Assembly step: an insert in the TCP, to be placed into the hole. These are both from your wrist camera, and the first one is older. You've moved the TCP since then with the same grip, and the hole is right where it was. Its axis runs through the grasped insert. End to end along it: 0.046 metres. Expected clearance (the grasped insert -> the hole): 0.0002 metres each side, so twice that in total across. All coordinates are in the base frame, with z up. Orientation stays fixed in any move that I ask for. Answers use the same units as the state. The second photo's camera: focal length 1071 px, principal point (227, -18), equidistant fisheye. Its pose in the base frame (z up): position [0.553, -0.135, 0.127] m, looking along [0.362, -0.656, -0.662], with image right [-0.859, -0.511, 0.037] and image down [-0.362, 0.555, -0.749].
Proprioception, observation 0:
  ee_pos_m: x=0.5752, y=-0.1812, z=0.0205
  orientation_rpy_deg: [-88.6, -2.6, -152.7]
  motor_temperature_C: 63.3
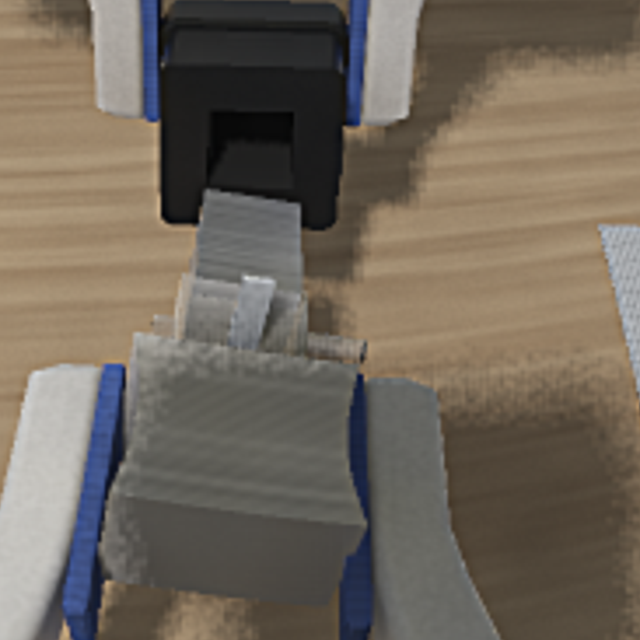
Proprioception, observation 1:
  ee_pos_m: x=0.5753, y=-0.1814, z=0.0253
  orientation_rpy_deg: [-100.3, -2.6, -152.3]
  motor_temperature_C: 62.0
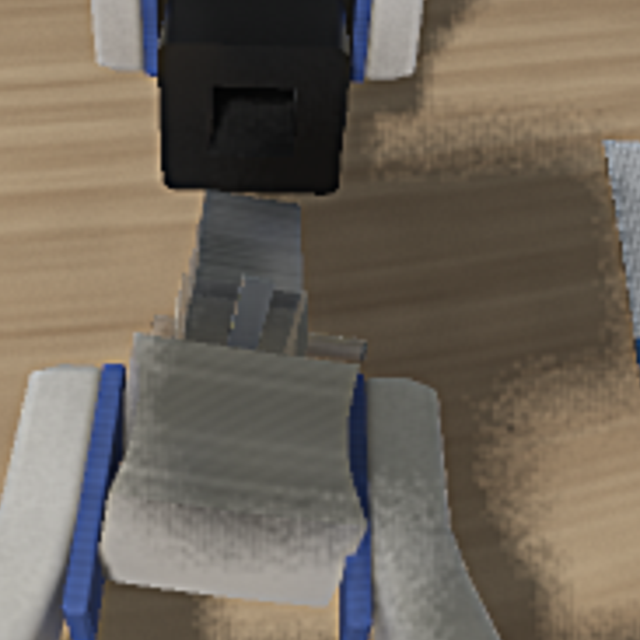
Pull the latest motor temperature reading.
62.0 C
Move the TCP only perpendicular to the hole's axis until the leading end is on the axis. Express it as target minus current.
x=0.0000, y=0.0000, z=0.0000
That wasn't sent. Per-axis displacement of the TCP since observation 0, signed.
x=0.0001, y=-0.0002, z=0.0048
